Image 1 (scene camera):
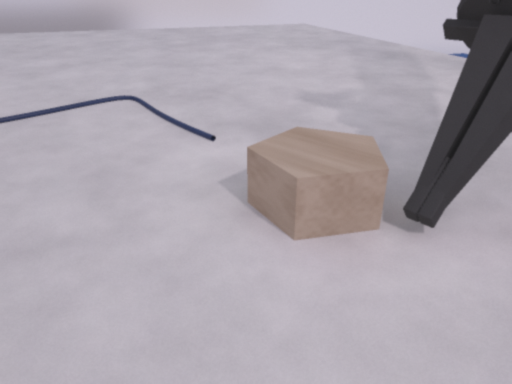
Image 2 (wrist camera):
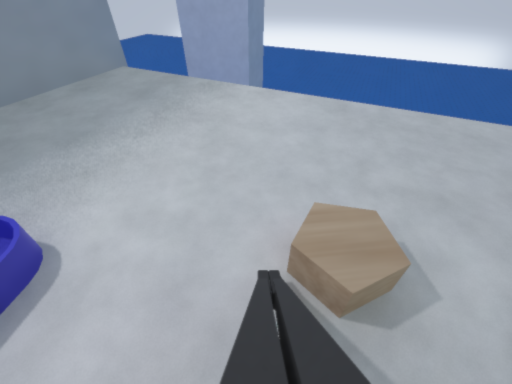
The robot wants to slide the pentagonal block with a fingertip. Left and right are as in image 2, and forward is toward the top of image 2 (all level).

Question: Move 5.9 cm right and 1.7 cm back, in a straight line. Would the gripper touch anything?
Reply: Yes.
